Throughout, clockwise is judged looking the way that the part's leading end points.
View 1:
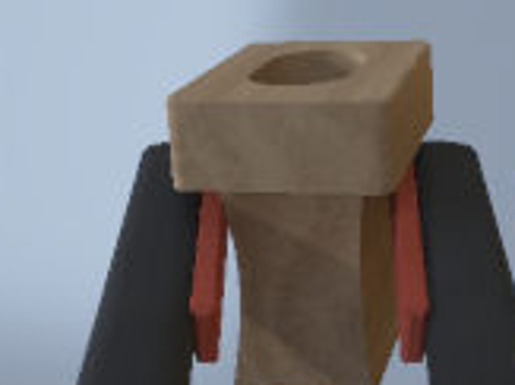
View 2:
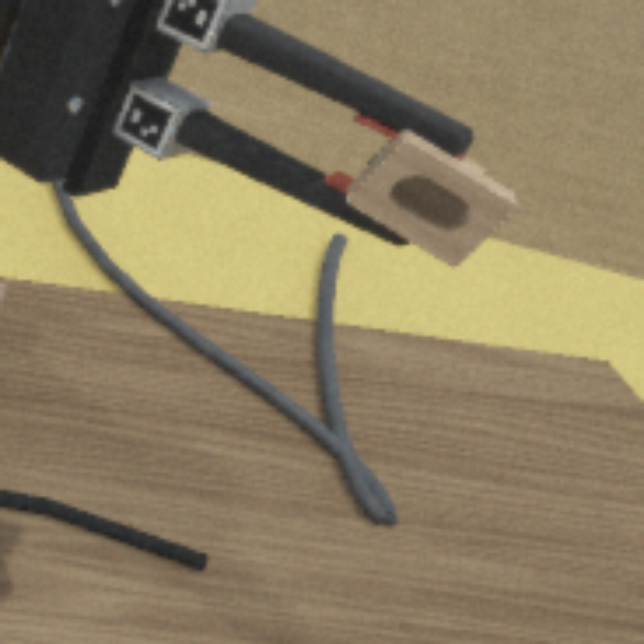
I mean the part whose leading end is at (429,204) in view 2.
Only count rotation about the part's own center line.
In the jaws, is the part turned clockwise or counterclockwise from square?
Counterclockwise
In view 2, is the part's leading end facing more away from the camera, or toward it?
Toward
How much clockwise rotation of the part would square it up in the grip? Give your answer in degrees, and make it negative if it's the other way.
+14
